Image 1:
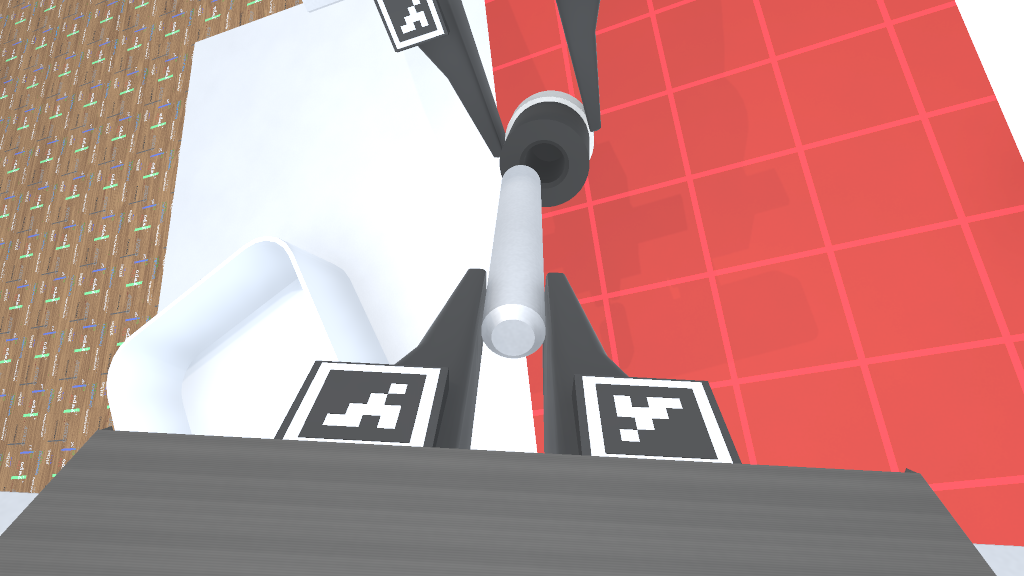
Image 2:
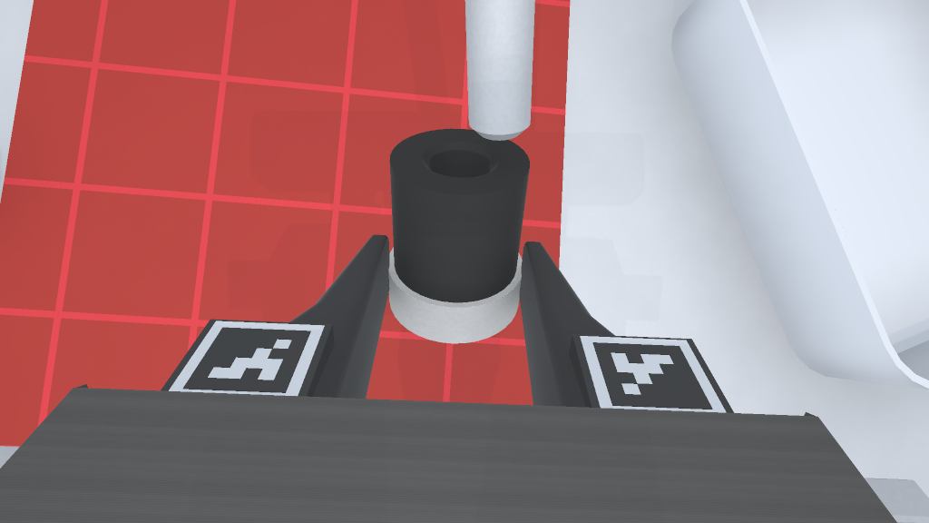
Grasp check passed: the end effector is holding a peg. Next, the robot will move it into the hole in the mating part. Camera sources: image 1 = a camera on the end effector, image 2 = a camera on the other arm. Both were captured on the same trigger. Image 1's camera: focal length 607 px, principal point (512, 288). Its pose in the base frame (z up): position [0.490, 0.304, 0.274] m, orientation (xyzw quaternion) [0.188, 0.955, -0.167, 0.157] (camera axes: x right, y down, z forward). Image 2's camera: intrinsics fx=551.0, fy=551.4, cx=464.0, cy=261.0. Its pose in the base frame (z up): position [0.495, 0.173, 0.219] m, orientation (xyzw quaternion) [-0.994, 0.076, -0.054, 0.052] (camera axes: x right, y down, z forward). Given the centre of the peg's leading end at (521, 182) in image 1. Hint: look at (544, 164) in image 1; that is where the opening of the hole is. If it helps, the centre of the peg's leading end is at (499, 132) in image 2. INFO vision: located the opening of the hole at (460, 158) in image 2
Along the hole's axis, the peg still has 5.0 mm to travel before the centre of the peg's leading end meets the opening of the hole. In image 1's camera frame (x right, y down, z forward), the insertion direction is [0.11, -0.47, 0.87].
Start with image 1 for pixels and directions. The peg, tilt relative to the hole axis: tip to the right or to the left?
left
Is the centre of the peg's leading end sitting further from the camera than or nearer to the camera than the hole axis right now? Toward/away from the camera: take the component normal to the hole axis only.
further
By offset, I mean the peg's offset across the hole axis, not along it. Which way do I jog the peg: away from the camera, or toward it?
toward
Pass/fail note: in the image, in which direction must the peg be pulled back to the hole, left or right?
Right
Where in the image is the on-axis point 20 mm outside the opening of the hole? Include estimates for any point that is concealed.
(539, 186)
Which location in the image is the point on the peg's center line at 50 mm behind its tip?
(517, 252)
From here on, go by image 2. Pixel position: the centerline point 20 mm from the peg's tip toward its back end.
(499, 23)
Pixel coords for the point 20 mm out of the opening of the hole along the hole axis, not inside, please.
(464, 55)
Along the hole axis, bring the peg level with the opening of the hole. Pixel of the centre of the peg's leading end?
(497, 155)
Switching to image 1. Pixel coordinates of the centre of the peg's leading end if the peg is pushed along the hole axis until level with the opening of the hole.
(522, 176)
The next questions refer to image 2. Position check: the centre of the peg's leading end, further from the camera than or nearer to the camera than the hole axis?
further
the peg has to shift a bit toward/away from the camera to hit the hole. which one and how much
toward, 2.2 mm
